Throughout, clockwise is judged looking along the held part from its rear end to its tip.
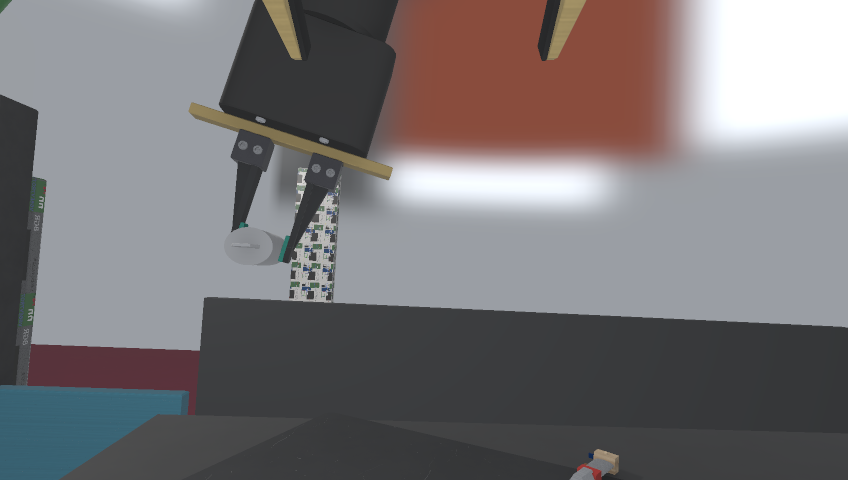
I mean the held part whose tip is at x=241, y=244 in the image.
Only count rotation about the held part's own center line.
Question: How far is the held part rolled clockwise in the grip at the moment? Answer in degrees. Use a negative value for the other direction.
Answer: +13.0
